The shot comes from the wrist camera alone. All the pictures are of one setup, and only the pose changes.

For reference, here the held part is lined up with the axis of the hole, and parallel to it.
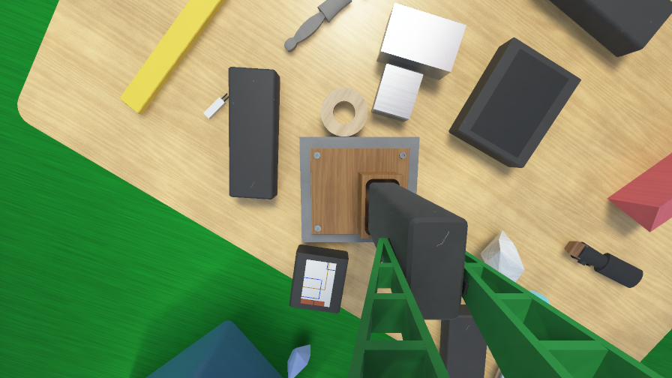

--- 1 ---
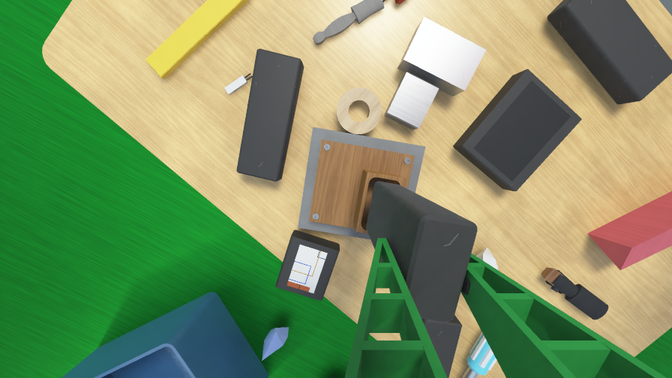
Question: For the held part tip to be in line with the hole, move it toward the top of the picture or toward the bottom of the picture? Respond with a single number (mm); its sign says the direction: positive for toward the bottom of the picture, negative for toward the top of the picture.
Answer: 0.7
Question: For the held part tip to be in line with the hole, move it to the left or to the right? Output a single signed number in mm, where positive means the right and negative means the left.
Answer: 0.0
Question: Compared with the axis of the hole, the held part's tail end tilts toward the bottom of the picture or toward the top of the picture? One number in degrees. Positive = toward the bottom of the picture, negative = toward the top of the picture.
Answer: 0
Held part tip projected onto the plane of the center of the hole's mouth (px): (380,204)
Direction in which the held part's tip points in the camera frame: [0.00, -0.17, 0.99]

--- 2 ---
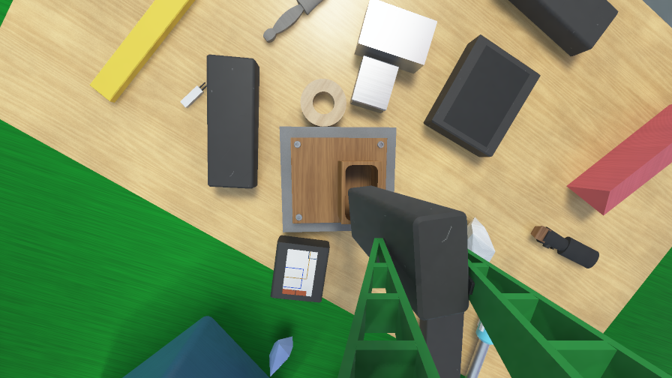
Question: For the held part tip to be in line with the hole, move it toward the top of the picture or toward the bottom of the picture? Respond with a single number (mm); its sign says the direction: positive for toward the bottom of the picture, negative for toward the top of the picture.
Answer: -12.3
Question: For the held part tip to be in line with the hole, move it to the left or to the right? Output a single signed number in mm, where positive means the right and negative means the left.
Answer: 0.3
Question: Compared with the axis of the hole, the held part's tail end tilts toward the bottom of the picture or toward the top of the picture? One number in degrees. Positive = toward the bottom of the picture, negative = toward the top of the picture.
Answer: -1
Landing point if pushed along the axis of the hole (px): (360,209)
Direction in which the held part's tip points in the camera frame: [-0.16, -0.13, 0.98]

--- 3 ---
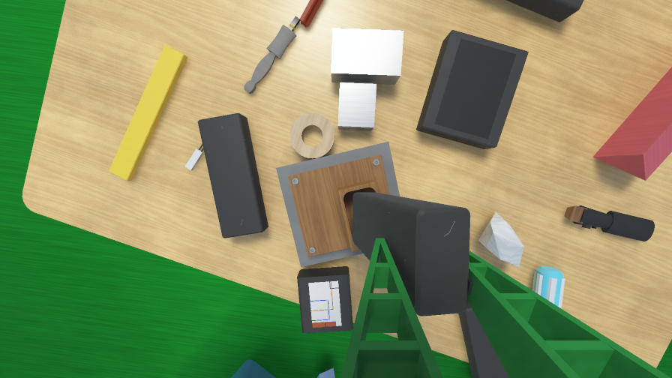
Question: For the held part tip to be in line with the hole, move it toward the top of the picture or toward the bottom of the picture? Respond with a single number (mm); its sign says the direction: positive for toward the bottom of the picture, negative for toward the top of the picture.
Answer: 0.2
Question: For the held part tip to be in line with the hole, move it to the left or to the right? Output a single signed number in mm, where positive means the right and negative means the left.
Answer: -0.5
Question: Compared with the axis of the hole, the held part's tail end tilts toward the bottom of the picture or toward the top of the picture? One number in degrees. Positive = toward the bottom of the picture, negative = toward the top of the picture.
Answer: -2
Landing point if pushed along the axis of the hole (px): (365,216)
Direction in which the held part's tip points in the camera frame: [-0.14, -0.07, 0.99]

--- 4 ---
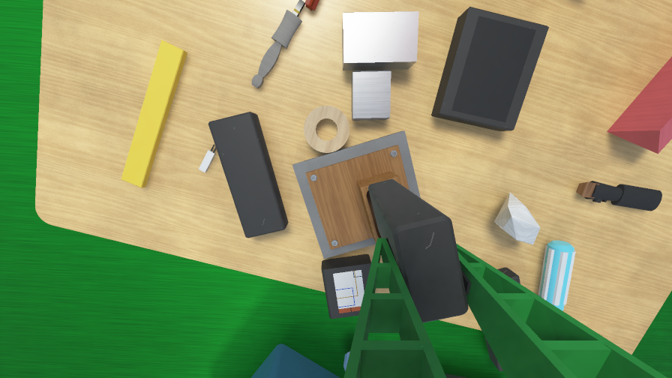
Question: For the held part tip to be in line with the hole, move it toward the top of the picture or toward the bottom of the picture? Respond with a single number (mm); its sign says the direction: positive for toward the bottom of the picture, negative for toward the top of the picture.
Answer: 6.1
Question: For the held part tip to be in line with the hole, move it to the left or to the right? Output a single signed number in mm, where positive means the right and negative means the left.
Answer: 2.5
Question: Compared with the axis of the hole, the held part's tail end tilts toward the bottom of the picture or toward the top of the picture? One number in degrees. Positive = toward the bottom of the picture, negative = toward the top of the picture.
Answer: -2
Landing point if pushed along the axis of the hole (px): (384,203)
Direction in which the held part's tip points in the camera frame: [0.04, -0.19, 0.98]

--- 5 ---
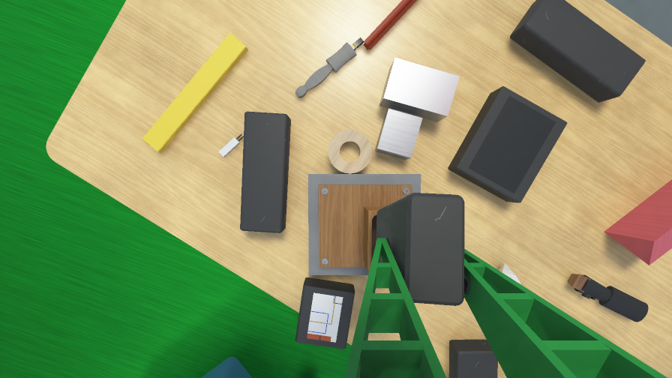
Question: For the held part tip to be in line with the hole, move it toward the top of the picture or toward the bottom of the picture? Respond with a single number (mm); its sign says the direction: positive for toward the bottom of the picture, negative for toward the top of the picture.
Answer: 6.5
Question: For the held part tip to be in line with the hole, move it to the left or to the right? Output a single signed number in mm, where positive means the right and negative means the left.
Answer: 0.3
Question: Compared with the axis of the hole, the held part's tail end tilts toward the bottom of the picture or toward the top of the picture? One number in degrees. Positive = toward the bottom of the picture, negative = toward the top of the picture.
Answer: -10
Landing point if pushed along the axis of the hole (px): (387,233)
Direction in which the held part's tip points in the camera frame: [0.06, 0.11, 0.99]

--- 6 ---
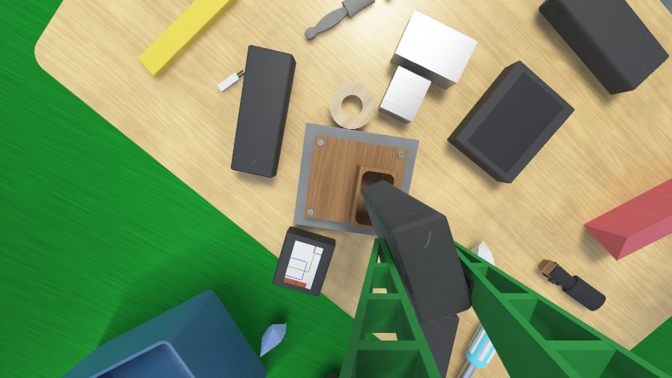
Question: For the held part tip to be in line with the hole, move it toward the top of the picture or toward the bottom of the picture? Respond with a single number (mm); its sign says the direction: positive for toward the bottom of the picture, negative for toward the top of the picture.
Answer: -3.8
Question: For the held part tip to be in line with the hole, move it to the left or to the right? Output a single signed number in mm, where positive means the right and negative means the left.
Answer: -2.8
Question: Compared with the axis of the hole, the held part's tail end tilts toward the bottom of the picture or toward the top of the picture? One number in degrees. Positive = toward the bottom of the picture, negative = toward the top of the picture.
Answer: 0
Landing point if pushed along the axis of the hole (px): (378,204)
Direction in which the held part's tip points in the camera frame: [0.00, -0.17, 0.99]

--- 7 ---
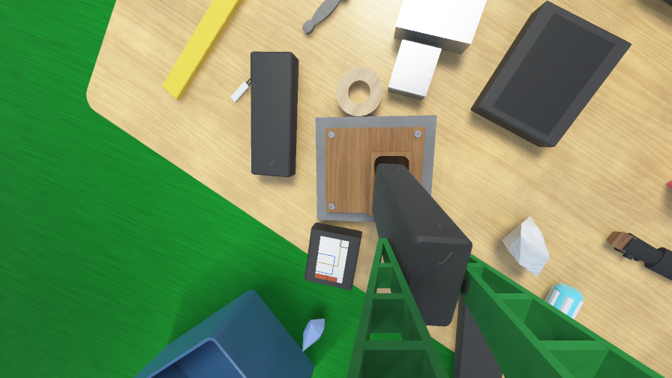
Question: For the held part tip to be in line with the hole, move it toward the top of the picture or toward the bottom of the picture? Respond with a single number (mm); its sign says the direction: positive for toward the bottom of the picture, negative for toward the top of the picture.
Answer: -2.0
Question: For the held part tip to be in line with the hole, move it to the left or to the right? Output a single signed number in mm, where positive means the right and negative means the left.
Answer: 2.2
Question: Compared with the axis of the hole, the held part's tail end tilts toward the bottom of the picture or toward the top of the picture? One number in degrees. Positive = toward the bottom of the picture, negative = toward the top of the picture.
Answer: 10
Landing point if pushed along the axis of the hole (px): (387,187)
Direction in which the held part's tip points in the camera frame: [0.04, -0.35, 0.93]
